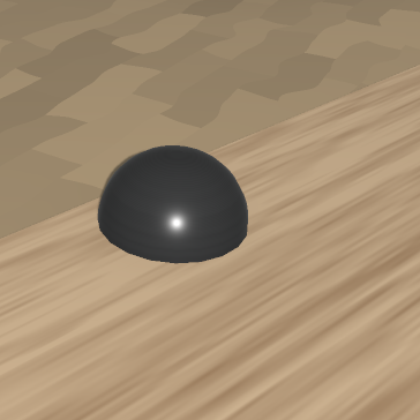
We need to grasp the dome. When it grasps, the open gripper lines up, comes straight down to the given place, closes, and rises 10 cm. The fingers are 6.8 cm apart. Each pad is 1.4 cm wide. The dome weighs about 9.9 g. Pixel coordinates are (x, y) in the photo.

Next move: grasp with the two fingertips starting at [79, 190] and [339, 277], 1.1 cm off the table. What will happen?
It slips out as the fingers close.
